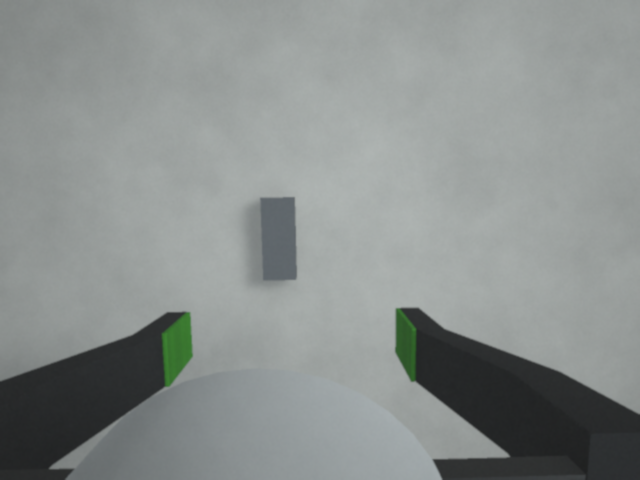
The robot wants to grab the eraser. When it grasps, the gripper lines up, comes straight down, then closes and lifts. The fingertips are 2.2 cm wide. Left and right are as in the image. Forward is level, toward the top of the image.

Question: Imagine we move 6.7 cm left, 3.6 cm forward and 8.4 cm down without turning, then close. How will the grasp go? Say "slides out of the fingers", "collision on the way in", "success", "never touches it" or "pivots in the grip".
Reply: collision on the way in
